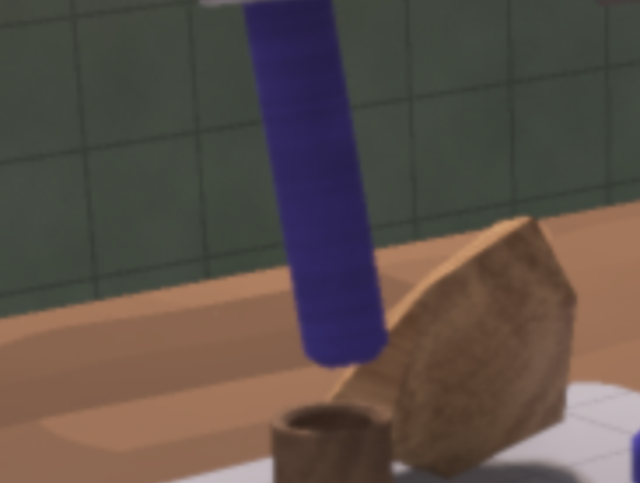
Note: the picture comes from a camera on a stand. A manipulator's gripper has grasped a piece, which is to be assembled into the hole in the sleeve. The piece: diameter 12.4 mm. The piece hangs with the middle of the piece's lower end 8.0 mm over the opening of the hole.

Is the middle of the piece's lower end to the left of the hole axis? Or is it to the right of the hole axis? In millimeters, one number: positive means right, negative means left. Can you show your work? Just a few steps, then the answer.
Lower end at (349, 361), hole at (330, 417)
Gap along the axis ≈ 8.0 mm
Pushed straight in, it lands at (351, 414)
Its miss has a component of 21.1 px right
Scale that way ≈ 6.91 px/mm
Offset = 21.1 / 6.91 = 3.1 mm
Answer: 3.1
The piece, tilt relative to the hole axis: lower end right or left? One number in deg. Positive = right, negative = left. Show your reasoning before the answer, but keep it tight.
Lower end at (349, 361)
30 mm back along its center line: (312, 150)
If it were straight, that would be at (338, 150)
The difference has a component of 26.0 px left
At about 7.14 px/mm, that's 26.0 / 7.14 = 3.6 mm
Its rear end leans asin(3.6 / 30) = 7° that way, so its lower end points right
Answer: 7
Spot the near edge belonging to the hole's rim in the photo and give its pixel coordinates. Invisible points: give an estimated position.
(331, 430)
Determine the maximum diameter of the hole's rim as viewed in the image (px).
87 px
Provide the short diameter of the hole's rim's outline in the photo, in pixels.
25 px
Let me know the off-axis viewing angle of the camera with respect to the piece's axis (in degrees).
79 degrees
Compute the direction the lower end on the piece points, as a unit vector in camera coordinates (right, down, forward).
[0.15, 0.92, 0.37]
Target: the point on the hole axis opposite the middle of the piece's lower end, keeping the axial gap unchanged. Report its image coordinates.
(327, 363)
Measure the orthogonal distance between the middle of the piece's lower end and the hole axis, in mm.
3.2 mm
